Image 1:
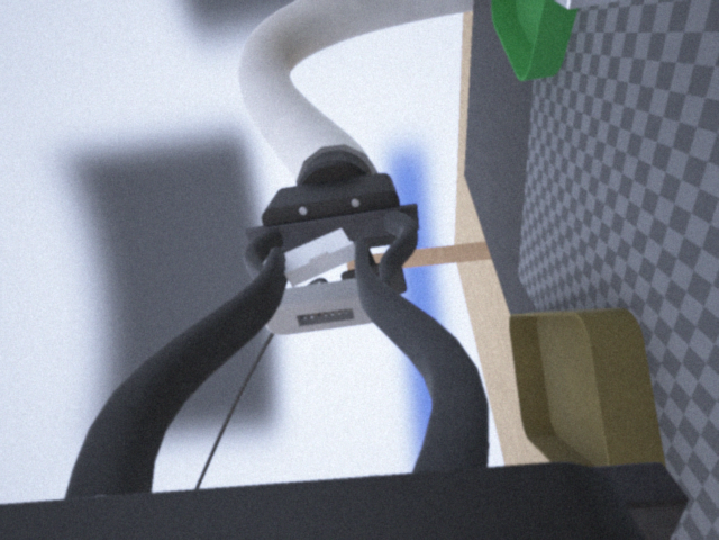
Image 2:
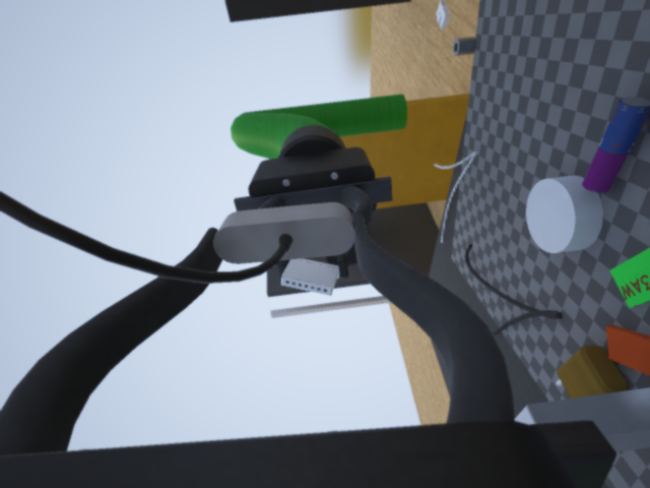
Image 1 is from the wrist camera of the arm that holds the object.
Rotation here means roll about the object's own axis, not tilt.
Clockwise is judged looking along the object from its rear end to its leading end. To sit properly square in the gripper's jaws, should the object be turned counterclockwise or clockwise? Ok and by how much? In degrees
Clockwise, 13.1 degrees

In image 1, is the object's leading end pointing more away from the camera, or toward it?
Away

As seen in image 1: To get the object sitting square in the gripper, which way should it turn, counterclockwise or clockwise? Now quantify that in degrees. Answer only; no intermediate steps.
Clockwise, 13.1 degrees

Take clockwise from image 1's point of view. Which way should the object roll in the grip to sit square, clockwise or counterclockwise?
Clockwise
